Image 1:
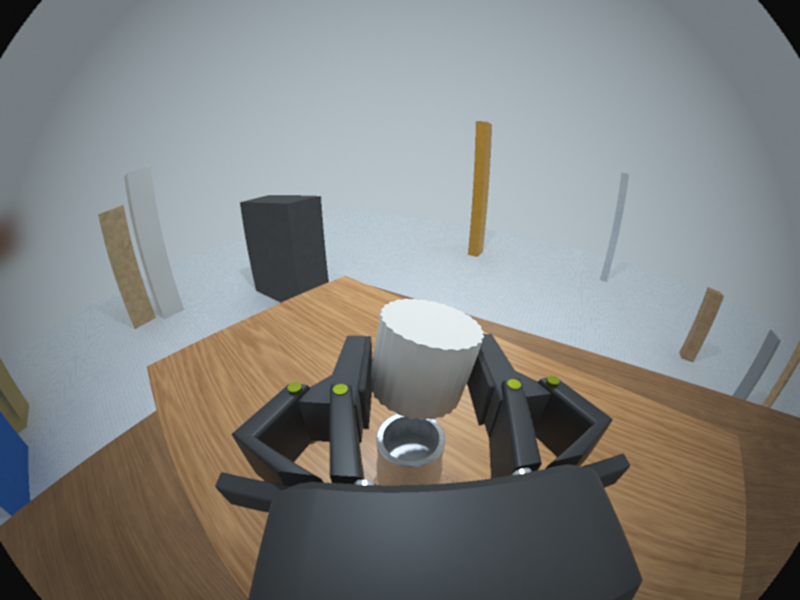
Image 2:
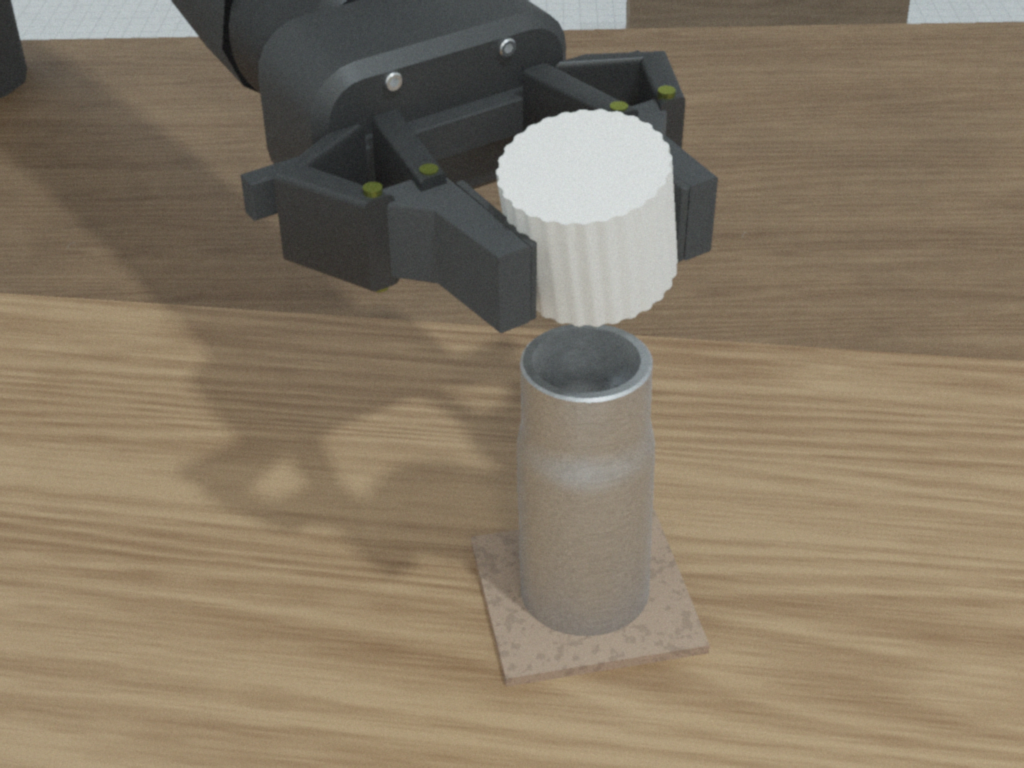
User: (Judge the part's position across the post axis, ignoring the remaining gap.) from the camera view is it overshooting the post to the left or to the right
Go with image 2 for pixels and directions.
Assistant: to the right

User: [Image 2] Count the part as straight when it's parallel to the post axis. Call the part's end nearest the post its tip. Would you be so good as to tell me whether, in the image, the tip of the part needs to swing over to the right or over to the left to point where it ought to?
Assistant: It needs to swing 5.0° over to the left.

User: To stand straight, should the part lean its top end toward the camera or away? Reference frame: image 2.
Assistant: away

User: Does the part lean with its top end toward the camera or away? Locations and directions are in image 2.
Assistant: toward

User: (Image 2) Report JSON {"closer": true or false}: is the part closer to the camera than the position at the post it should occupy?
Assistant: {"closer": true}
